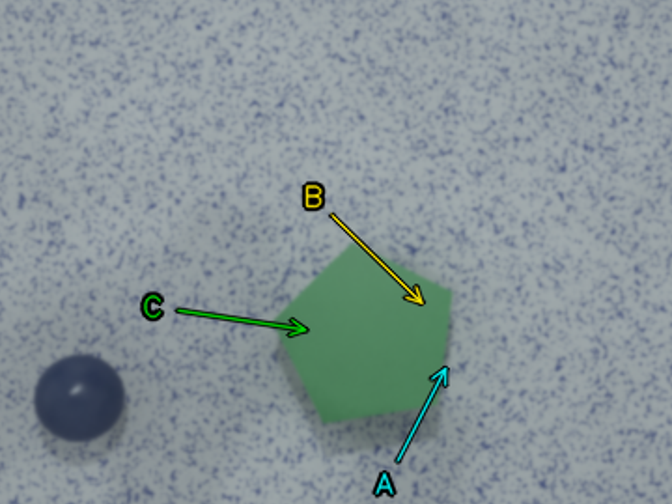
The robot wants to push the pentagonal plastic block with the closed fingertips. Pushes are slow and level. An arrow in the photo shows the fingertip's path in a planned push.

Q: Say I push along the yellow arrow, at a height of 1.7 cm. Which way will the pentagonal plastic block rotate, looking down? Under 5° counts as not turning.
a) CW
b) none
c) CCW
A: a
